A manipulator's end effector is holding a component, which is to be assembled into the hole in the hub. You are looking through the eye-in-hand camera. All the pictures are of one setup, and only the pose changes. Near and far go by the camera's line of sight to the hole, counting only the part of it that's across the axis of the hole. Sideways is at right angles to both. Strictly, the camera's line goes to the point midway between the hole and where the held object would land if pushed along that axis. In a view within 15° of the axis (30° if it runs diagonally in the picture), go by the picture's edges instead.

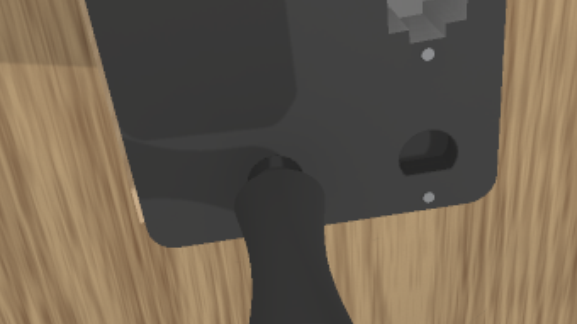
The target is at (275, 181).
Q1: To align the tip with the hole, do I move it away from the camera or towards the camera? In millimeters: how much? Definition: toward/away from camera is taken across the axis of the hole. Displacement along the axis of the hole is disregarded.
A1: 0 mm
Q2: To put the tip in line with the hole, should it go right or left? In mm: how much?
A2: 0 mm
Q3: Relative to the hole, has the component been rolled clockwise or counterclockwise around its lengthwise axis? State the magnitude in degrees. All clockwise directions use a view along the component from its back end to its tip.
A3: 0.0°
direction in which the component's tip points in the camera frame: [0.03, -0.57, 0.82]
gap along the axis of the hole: 3 mm

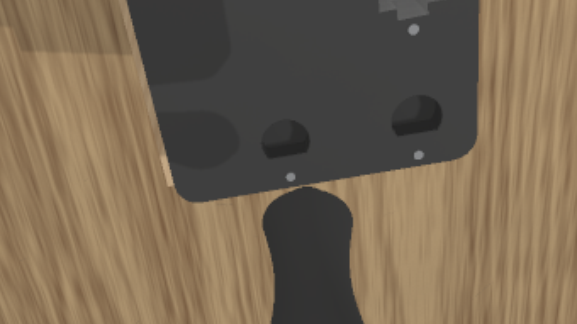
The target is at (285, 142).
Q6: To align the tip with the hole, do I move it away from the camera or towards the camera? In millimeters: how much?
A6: towards, 1 mm
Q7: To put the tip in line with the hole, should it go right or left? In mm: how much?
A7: left, 2 mm
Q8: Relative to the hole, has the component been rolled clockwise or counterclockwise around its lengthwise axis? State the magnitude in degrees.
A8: clockwise, 11.5°
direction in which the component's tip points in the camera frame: [0.10, -0.53, 0.84]
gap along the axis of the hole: 27 mm

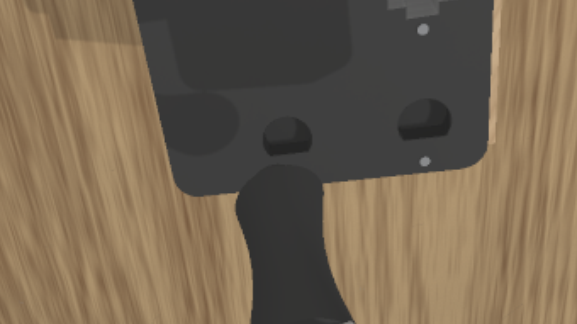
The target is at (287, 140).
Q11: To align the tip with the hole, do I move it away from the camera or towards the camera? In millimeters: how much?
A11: away, 1 mm
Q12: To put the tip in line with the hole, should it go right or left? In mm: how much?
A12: right, 1 mm
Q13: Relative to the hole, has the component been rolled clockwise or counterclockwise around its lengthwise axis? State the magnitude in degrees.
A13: counterclockwise, 20.7°
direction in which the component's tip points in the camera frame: [0.03, -0.57, 0.82]
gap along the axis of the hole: 23 mm

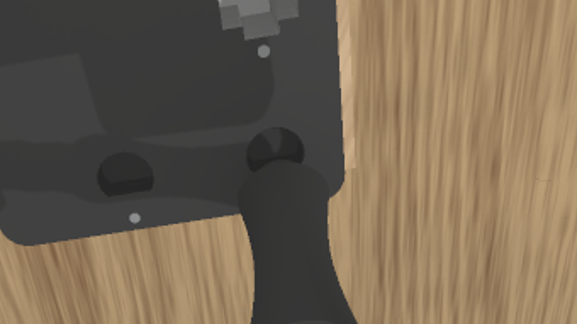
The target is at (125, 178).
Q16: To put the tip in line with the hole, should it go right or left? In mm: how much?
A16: left, 28 mm
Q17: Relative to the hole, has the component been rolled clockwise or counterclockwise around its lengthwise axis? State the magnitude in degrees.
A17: counterclockwise, 1.5°
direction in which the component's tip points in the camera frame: [0.03, -0.58, 0.81]
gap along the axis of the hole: 2 mm

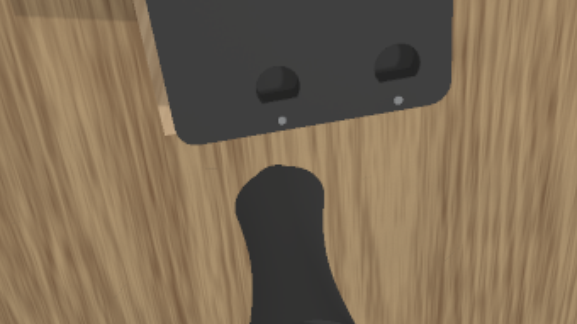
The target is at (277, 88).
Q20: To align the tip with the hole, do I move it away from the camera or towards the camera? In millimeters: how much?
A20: 0 mm
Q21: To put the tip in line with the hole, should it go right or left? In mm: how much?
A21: right, 4 mm
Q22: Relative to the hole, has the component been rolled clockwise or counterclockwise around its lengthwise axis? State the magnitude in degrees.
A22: counterclockwise, 15.4°
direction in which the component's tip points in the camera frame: [0.03, -0.57, 0.82]
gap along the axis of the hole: 46 mm

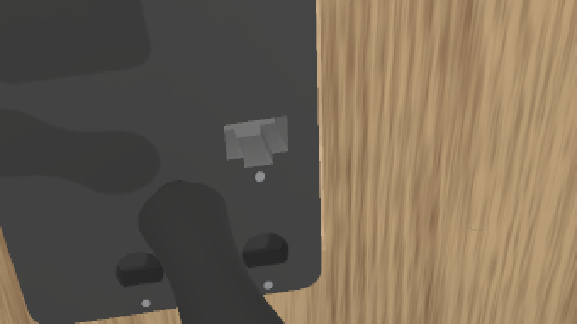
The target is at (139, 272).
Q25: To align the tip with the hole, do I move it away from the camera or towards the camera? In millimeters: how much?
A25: away, 24 mm
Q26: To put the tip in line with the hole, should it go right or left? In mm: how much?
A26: left, 8 mm
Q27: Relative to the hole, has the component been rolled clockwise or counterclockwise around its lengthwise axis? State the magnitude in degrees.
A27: clockwise, 2.7°
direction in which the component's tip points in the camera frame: [-0.21, -0.54, 0.82]
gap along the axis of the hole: 14 mm

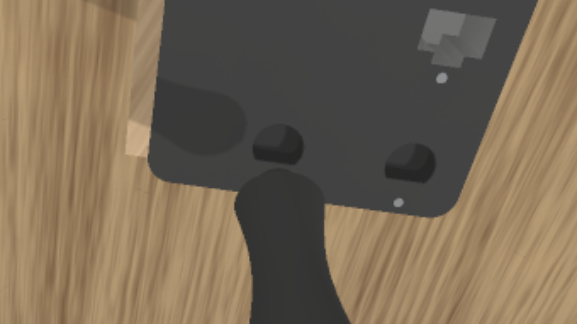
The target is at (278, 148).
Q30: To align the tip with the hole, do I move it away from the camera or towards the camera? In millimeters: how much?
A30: 0 mm
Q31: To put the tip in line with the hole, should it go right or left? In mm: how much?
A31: right, 1 mm
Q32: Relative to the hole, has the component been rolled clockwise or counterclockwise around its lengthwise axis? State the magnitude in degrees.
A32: counterclockwise, 5.6°
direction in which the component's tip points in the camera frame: [0.03, -0.57, 0.82]
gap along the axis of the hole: 17 mm

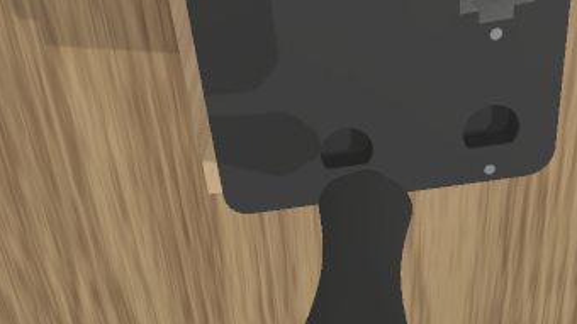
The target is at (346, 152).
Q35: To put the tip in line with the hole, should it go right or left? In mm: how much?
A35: left, 1 mm
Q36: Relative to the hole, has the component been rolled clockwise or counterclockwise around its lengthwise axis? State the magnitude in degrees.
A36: clockwise, 18.0°
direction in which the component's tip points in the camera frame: [0.23, -0.56, 0.80]
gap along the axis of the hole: 17 mm
